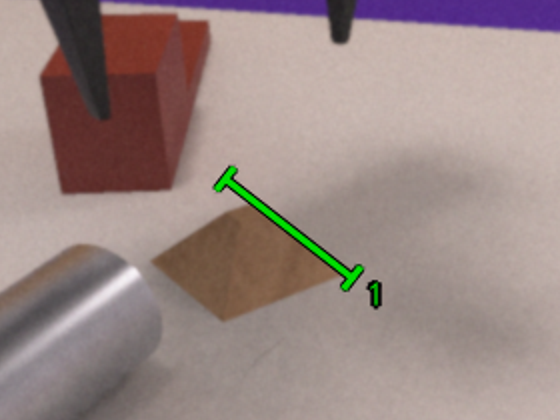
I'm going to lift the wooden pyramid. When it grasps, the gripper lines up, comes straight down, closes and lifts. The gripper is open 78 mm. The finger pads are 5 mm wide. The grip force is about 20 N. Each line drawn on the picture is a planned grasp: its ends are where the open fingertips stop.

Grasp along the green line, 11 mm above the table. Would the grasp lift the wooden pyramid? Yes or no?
No
